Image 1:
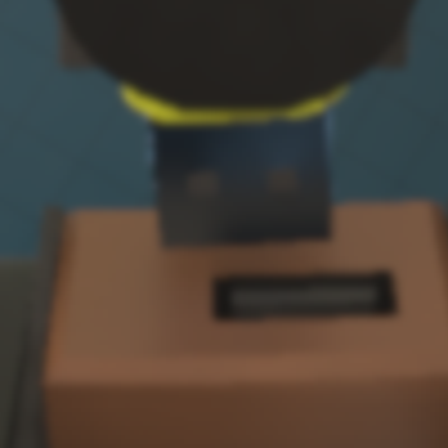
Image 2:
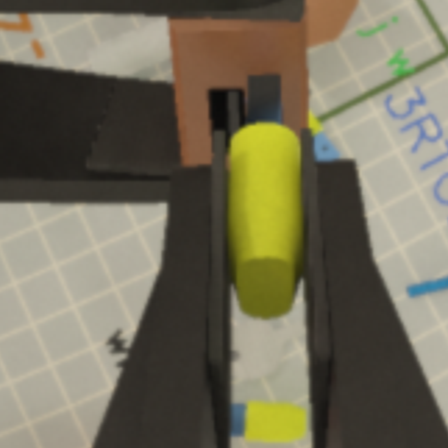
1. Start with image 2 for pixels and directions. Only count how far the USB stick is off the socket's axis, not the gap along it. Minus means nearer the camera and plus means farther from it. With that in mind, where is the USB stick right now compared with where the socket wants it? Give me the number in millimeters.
-4 mm

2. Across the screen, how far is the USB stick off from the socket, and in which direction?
5 mm to the right

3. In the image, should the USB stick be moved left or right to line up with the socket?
Left

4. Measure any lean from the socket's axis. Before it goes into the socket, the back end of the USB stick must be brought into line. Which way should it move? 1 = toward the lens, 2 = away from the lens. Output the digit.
2

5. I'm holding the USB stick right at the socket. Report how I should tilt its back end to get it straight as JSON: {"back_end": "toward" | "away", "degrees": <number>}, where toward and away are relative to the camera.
{"back_end": "away", "degrees": 2.0}

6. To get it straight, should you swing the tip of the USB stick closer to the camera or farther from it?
closer
